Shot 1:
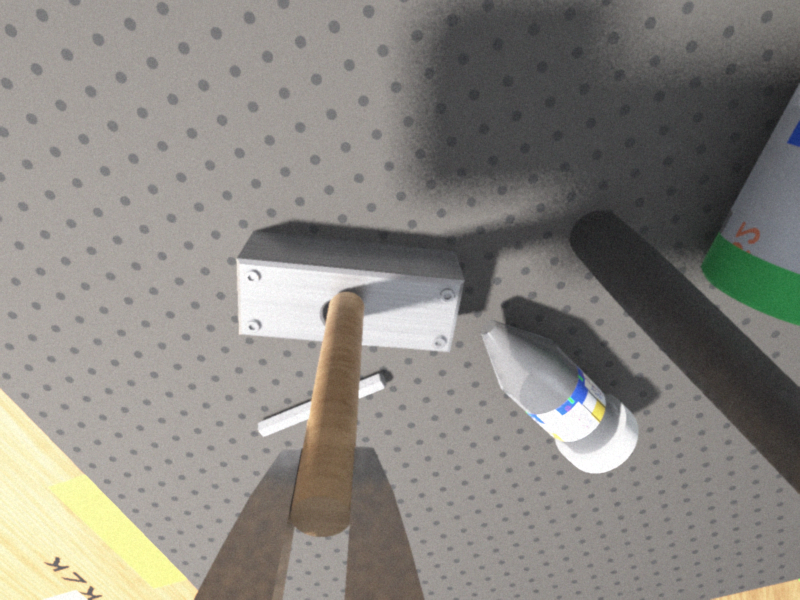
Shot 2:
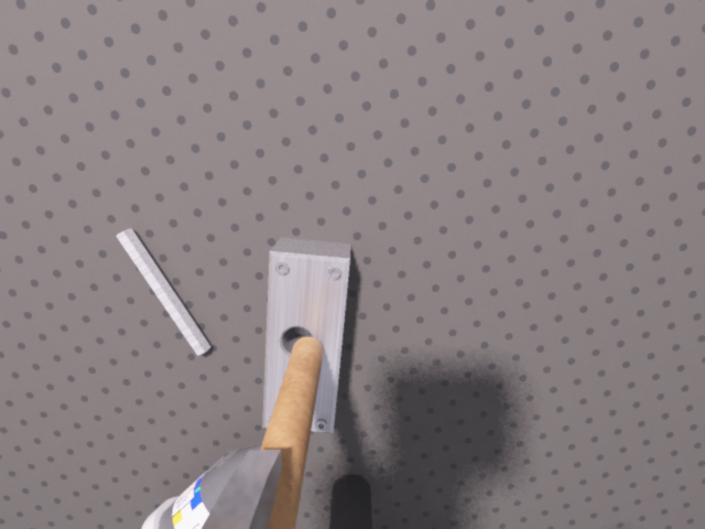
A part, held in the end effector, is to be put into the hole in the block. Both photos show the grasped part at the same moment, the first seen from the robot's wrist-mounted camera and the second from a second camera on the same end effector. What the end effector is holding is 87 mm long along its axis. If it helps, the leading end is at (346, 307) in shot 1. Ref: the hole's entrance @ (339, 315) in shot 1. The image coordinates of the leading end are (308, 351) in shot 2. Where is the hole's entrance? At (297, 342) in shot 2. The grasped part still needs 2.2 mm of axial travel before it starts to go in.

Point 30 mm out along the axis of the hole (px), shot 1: (332, 364)
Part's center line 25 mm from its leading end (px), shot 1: (341, 346)
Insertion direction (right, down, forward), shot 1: [-0.03, -0.48, 0.88]
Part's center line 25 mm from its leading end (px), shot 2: (300, 384)
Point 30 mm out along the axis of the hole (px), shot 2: (285, 381)
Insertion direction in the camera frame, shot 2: [0.00, -0.28, 0.96]
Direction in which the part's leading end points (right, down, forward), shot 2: [0.00, -0.28, 0.96]
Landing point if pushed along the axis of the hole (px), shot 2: (308, 348)
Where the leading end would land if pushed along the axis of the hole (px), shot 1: (347, 304)

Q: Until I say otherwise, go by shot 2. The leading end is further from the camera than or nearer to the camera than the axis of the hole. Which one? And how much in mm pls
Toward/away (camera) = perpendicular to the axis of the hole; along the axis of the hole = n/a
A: 1.5 mm further

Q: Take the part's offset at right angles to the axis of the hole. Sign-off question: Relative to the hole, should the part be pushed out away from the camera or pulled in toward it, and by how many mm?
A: In toward the camera, 1.5 mm

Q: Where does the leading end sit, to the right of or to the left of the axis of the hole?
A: Right

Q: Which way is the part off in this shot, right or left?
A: It's off to the right.
